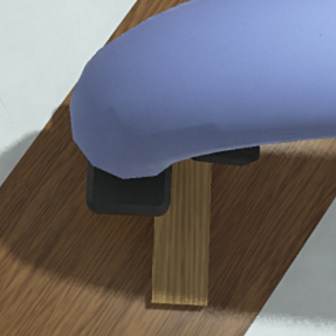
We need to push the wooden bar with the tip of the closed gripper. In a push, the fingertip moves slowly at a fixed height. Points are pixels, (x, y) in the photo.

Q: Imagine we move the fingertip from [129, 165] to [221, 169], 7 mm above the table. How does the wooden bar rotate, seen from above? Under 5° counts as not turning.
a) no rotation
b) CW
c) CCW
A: b

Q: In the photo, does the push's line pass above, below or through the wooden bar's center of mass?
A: Above it

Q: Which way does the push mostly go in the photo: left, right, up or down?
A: right
